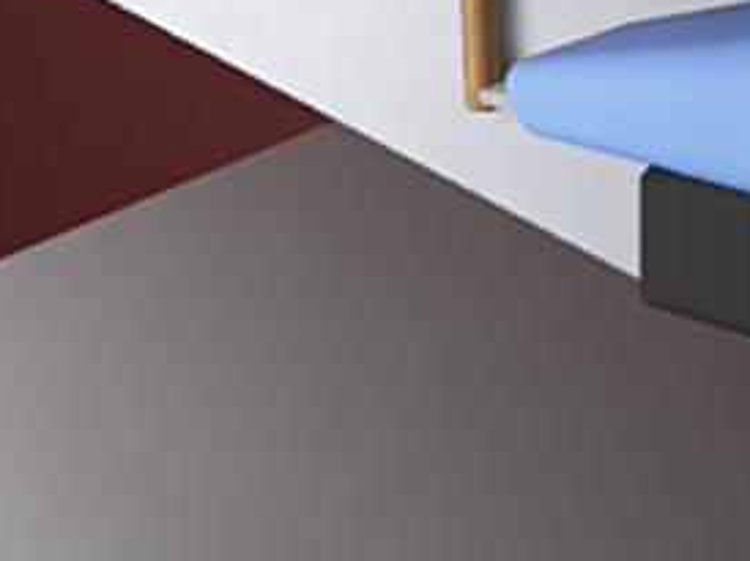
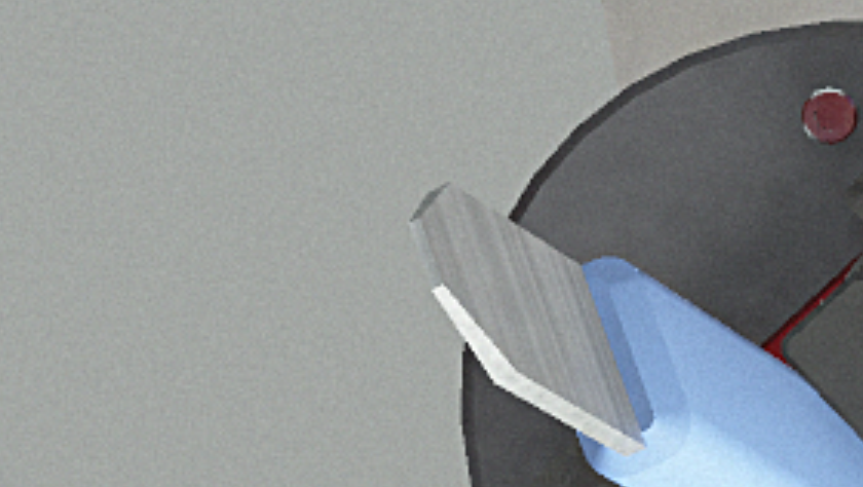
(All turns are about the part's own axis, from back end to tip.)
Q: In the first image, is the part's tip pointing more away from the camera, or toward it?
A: away
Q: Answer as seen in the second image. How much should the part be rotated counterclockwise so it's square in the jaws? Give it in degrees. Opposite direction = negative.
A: +19.7
